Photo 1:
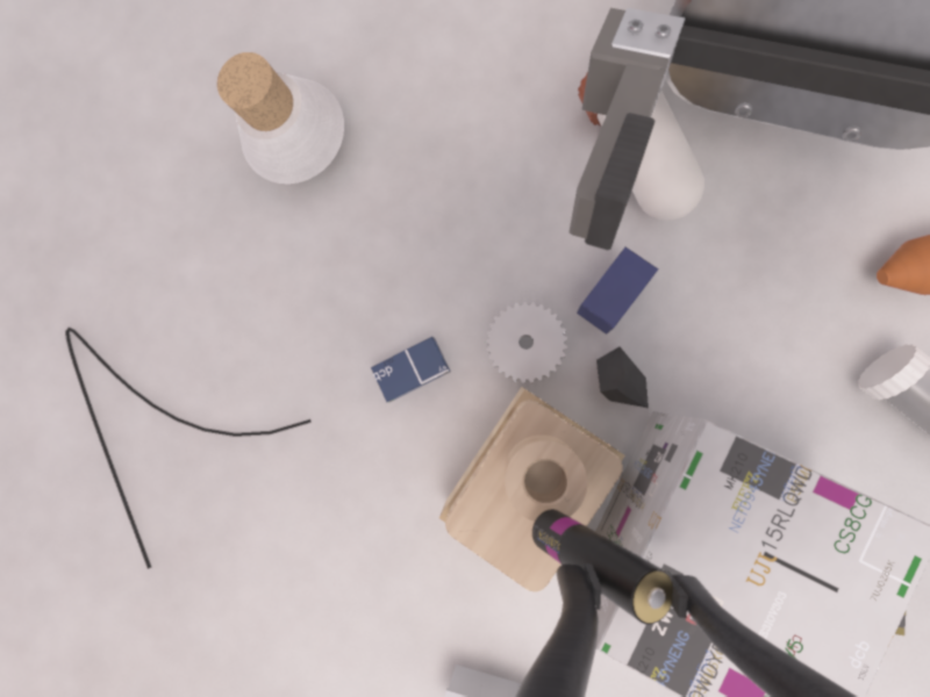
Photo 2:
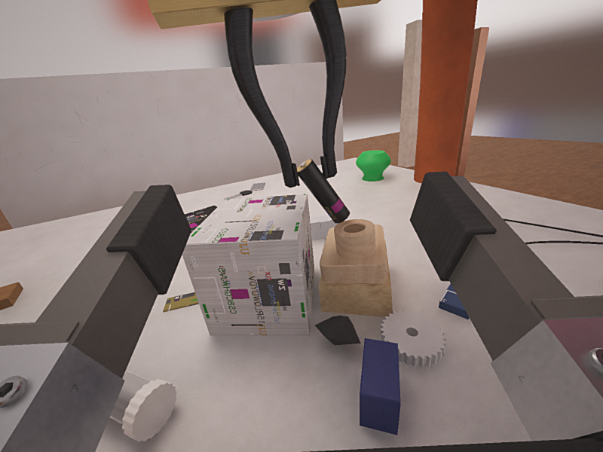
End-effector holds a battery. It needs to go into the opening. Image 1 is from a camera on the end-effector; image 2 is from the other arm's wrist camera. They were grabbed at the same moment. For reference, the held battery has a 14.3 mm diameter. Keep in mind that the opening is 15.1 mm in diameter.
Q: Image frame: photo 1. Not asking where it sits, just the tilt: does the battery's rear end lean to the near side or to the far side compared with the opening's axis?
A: far side
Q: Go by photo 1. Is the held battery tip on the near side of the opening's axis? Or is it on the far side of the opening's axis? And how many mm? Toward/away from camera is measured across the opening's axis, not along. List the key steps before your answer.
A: Photo 1: tip at (549, 529), opening at (546, 482)
Photo 2: tip at (342, 217), opening at (353, 227)
Let g be the gap along the axis, d the offset away from photo 1's camera, and s the offset to the right in photo 1
s ≈ -4.1 mm
In photo 1 it looks 15.0 mm out along the axis: 0.22 g + 0.97 d + 0.05 s = 15.0
In photo 2 it looks 8.7 mm out along the axis: 0.9 g + 0.3 d - 0.32 s = 8.7
Solving: g = 3.2 mm, d = 14.9 mm
Answer: far side, 14.9 mm
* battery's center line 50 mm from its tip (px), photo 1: (654, 597)
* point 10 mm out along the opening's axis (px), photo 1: (548, 488)
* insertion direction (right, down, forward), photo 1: [0.07, 0.04, 1.00]
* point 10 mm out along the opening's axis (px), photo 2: (352, 214)
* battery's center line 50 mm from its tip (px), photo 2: (303, 165)
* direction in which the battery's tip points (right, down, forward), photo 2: [0.59, 0.69, 0.43]
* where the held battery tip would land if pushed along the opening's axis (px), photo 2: (342, 221)
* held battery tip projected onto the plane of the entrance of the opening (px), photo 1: (548, 526)
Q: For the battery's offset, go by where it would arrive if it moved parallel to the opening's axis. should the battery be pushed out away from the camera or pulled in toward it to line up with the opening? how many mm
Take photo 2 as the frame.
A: pulled in toward the camera, 13.3 mm
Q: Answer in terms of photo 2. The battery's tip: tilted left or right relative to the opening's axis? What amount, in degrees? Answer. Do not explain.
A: right, 25 deg
